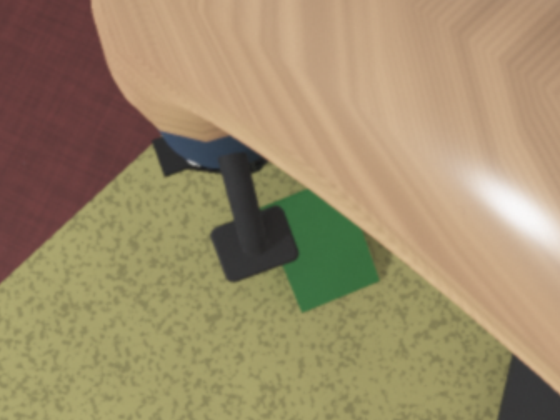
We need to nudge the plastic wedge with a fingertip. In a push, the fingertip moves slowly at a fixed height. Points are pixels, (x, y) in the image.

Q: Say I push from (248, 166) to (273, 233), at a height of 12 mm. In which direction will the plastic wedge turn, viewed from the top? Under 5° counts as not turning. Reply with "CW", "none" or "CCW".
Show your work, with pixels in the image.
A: In the image, it goes mostly down.
The center of mass is at (315, 234).
The push's line passes left of the center of mass.
Pushing down, left of the center of mass, turns it counterclockwise.
Answer: CCW
